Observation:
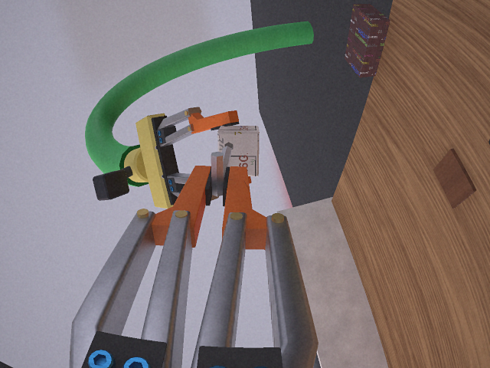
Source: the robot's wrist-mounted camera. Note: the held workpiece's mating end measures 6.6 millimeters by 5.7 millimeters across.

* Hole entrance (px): [228, 146]
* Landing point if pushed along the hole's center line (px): [229, 144]

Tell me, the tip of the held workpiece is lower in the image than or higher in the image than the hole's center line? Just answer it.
Higher
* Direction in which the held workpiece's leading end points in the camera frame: [0.02, -0.46, 0.89]
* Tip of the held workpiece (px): [227, 150]
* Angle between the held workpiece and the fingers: 3°
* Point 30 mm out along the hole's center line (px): [225, 158]
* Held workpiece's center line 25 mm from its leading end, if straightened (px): [223, 161]

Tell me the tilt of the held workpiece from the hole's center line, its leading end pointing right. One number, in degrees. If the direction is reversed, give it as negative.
1

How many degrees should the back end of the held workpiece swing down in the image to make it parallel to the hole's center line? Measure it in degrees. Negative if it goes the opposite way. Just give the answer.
-6

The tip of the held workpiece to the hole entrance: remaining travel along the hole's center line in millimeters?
Hard to tell from this far: probably 10 to 31 mm. A closer look would help.
